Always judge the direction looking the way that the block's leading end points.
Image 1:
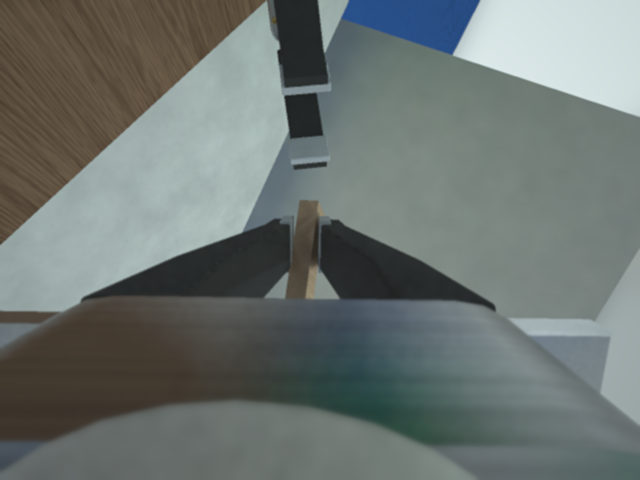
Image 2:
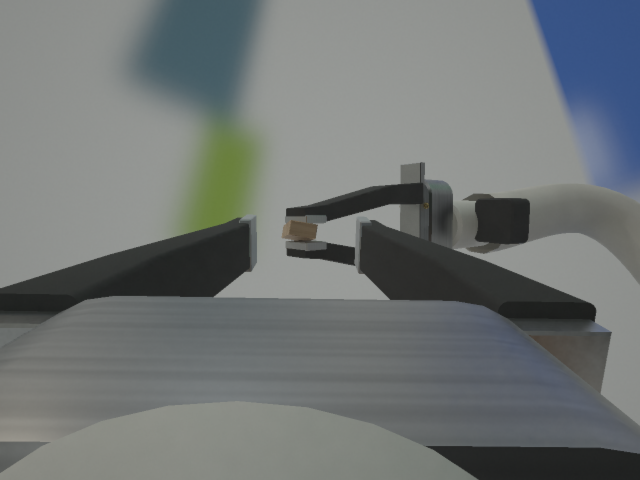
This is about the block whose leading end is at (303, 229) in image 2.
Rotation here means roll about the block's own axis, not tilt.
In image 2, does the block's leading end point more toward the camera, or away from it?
toward
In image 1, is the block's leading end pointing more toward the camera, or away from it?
away
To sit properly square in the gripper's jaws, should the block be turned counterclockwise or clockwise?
clockwise
